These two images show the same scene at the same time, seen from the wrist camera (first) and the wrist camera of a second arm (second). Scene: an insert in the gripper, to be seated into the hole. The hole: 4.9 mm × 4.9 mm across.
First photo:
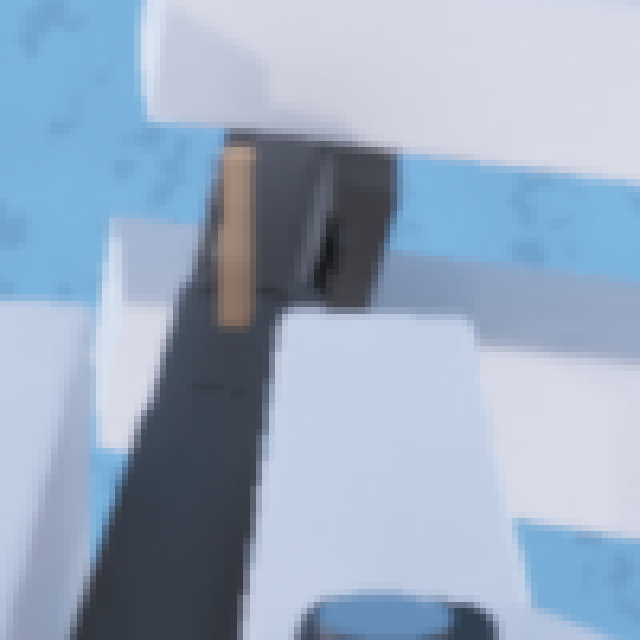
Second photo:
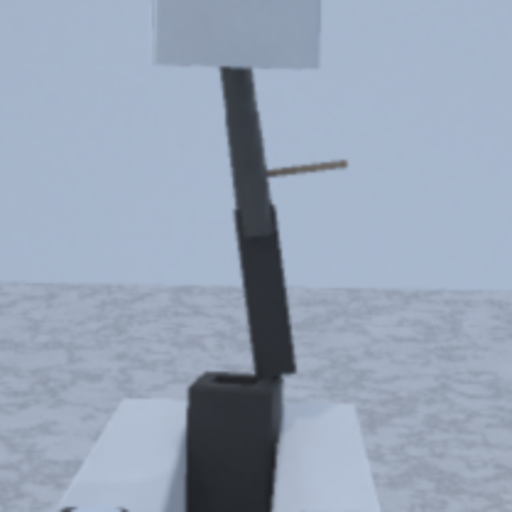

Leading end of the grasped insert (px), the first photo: (286, 177)
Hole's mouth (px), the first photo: (292, 255)
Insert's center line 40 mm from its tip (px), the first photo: (183, 544)
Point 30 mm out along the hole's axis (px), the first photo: (272, 433)
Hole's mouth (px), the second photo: (236, 379)
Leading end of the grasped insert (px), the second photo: (275, 374)
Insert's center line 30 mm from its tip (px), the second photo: (240, 100)
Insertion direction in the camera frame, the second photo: [-0.04, 0.99, 0.15]
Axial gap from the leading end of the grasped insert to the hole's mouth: 0.6 mm
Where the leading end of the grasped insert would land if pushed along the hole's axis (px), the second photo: (275, 379)
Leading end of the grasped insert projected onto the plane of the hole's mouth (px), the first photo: (287, 174)
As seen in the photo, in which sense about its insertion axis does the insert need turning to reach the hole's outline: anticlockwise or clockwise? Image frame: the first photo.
clockwise
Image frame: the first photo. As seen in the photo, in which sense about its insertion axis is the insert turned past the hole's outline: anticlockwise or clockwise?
anticlockwise
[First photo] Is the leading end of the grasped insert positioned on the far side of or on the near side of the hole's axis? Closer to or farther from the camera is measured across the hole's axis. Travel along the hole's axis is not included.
Near side
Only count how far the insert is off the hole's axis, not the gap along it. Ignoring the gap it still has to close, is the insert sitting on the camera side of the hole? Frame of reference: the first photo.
Yes
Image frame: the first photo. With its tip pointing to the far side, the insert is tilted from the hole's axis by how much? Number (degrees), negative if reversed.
-9
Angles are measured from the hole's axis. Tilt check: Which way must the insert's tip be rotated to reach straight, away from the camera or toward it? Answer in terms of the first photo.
The tip must be rotated 9° away from the camera.
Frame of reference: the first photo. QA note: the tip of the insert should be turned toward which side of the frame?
Left
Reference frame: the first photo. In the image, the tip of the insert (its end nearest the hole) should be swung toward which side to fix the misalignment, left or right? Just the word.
left
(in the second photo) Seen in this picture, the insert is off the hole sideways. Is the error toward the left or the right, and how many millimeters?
Toward the right, 4.3 mm
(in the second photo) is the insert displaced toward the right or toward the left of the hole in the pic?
toward the right
